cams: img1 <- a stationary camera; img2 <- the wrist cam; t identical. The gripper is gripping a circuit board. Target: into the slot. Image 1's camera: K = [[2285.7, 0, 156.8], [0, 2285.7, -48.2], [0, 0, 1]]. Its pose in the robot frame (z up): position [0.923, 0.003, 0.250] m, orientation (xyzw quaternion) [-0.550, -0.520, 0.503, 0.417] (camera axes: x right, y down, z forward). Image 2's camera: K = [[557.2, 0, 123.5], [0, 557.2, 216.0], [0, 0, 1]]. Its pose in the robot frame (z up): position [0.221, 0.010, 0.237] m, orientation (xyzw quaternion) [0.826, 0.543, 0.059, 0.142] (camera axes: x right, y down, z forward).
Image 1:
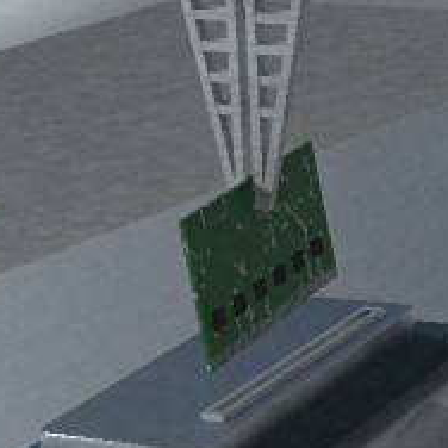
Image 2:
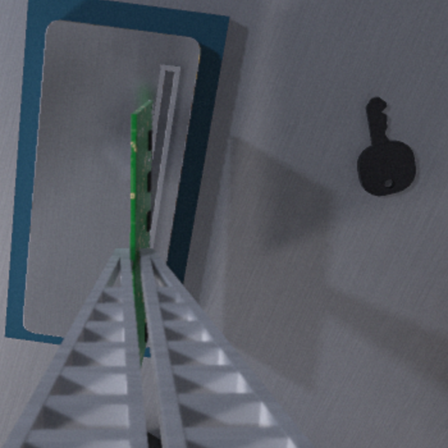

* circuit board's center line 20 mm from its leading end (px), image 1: [263, 255]
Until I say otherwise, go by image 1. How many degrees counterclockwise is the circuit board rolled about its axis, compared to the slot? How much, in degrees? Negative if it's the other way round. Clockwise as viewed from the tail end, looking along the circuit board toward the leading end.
+7
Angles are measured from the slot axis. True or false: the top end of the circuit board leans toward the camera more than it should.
False
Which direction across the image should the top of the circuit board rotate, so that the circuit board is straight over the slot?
Right
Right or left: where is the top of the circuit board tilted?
left
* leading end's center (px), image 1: [277, 321]
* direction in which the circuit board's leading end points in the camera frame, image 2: [0.15, -0.28, 0.95]
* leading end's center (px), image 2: [148, 224]
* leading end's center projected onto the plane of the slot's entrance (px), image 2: [149, 213]
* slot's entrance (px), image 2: [152, 192]
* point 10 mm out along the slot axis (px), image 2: [152, 199]
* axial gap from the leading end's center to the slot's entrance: 14 mm
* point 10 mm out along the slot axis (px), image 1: [293, 325]
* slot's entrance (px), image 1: [297, 357]
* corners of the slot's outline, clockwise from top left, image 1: [211, 410], [365, 309], [375, 310], [221, 411]
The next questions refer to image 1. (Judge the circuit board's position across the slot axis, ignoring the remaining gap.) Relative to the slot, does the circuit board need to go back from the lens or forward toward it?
Back from the lens, 7 mm.
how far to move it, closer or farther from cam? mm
farther, 7 mm
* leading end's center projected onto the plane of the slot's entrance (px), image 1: [282, 367]
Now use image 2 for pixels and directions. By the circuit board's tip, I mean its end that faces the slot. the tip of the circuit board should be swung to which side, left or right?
left
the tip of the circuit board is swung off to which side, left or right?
right
